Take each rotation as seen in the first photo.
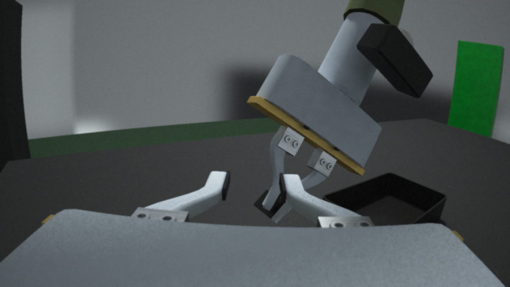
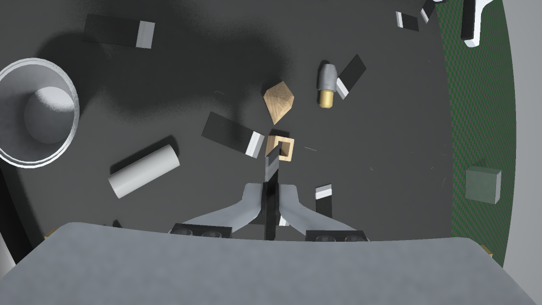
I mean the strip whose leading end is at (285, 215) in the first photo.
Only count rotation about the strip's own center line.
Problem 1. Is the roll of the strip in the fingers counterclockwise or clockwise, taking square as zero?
clockwise
